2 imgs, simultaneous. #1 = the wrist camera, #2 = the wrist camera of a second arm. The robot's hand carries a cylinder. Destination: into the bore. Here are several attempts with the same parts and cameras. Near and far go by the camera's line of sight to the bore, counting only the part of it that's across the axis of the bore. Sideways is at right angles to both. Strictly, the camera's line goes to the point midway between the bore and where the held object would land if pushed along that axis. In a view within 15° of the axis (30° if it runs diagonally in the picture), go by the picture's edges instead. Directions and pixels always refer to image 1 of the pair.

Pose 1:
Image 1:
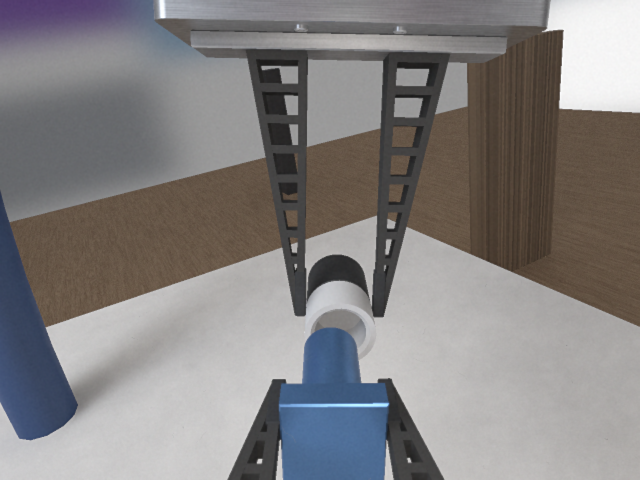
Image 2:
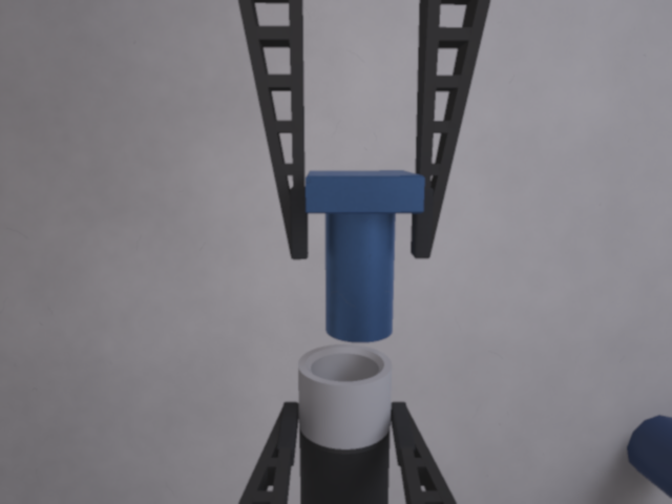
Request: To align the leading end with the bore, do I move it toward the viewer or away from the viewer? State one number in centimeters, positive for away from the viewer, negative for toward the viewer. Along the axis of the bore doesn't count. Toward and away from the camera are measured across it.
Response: 0.1
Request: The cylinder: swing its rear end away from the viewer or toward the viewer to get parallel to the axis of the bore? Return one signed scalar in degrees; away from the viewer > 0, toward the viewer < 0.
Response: 0
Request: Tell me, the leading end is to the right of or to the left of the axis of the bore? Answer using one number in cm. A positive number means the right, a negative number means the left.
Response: -0.4
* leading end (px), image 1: (330, 350)
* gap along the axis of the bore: 1.1 cm

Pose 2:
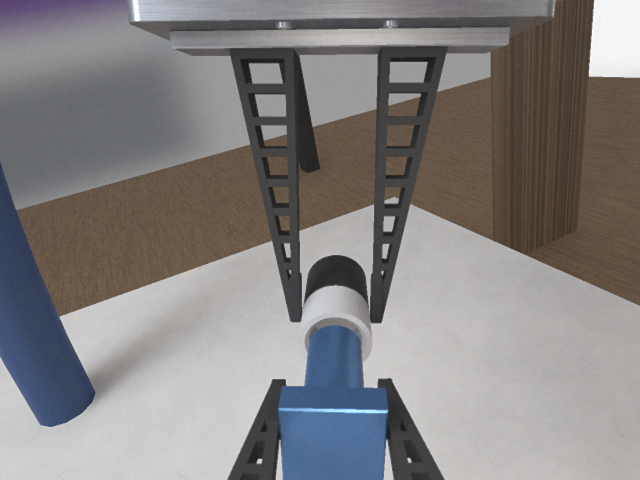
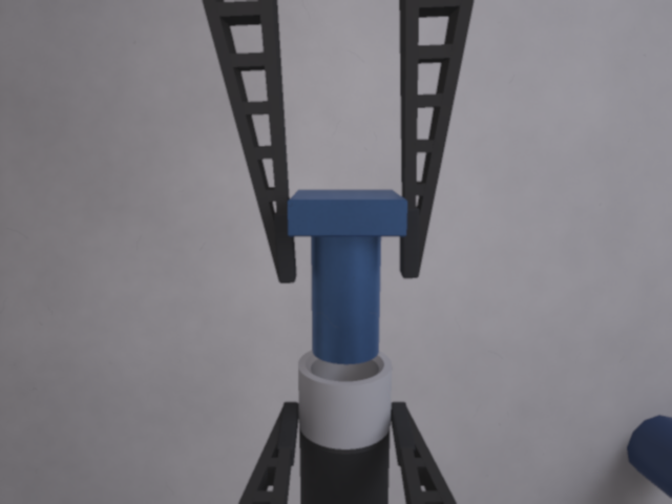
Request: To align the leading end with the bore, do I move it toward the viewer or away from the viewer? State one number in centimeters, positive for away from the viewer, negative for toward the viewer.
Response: 0.2
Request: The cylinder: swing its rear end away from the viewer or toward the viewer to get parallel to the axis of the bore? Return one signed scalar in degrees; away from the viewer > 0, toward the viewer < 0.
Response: 0
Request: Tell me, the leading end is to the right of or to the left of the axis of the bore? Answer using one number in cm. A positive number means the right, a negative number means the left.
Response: 0.0
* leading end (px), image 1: (334, 347)
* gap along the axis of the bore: 0.5 cm

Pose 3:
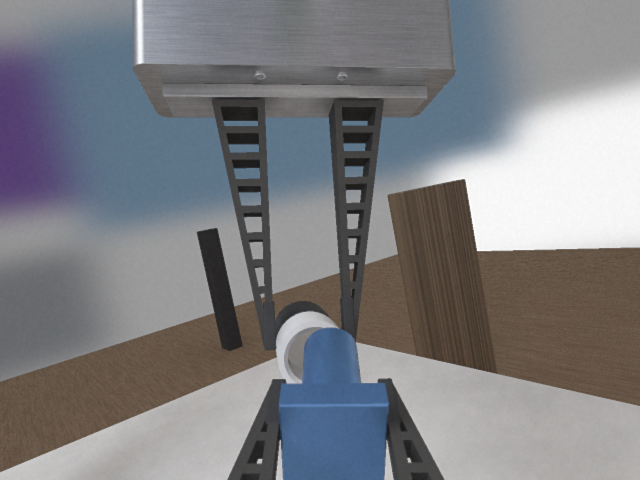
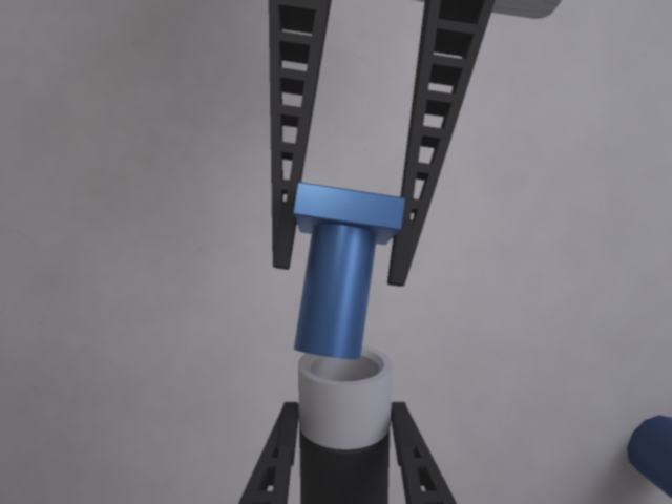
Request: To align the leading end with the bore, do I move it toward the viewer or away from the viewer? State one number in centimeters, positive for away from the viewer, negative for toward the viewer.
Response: 0.1
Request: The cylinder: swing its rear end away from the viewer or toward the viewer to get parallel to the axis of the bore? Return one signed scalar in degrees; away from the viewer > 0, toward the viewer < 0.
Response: -14
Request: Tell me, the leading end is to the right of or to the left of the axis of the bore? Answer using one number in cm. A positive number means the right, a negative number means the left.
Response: 0.7
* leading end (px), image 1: (330, 350)
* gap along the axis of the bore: 0.5 cm
